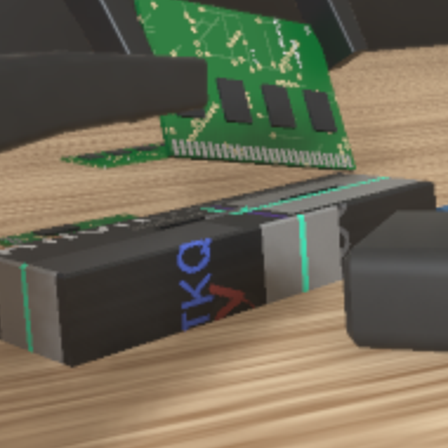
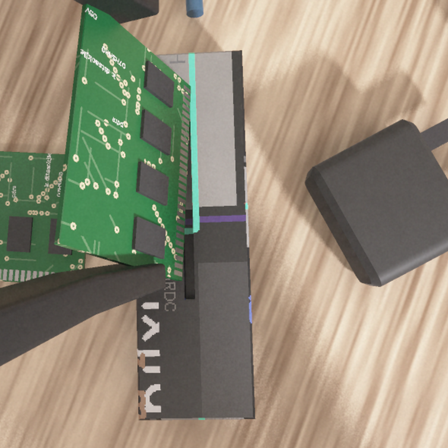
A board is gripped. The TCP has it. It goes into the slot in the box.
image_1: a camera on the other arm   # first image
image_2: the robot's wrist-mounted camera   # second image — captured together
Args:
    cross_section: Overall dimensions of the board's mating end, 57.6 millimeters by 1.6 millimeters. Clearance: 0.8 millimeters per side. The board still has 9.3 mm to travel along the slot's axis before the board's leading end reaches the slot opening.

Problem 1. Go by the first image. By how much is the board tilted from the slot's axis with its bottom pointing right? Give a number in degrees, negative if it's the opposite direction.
9

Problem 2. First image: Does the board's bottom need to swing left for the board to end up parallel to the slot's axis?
yes

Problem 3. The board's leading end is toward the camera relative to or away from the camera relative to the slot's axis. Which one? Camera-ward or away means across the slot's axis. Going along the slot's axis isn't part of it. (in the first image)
away

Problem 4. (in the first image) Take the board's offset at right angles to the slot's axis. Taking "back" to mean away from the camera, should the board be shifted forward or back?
forward

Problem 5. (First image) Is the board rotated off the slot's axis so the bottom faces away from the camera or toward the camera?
toward
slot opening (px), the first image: (256, 205)
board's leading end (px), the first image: (268, 164)
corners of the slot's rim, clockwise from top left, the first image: (152, 228), (337, 184), (346, 185), (160, 230)
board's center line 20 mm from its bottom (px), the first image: (250, 91)
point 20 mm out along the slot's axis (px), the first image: (250, 122)
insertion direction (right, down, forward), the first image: [0.07, 0.99, 0.10]
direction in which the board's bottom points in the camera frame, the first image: [0.23, 0.89, -0.40]
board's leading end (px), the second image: (184, 178)
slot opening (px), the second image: (187, 199)
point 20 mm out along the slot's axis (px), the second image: (181, 189)
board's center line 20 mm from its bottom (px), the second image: (140, 152)
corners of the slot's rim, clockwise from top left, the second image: (179, 102), (189, 101), (195, 300), (184, 300)
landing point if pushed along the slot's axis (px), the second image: (187, 184)
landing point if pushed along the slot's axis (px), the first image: (271, 202)

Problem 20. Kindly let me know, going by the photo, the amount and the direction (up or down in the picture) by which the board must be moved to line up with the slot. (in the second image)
Down, 5 mm

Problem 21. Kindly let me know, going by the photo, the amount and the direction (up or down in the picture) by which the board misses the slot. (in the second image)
Up, 5 mm
